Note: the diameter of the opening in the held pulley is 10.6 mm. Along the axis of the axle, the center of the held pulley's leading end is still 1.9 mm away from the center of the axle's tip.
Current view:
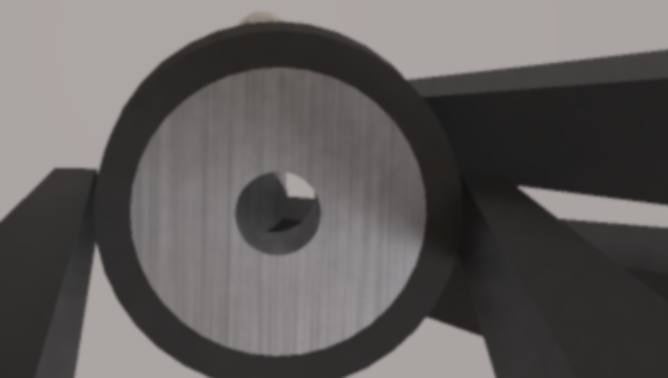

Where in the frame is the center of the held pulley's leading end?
(274, 192)
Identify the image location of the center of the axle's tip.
(254, 200)
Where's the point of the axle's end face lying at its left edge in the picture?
(220, 199)
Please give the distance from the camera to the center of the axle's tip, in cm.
18.1 cm
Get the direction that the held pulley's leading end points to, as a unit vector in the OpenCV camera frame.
[0.01, -0.13, 0.99]
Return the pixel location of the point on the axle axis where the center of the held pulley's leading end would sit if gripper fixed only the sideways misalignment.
(253, 204)
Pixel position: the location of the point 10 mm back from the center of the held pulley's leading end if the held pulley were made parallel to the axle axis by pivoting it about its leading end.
(274, 215)
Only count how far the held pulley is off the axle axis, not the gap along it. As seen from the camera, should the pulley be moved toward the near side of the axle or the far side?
far
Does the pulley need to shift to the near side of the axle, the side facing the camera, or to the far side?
far
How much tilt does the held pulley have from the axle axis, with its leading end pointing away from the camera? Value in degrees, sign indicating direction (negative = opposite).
2
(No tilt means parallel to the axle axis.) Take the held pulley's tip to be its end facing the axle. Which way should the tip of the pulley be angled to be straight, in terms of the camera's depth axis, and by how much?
Toward the camera, 2°
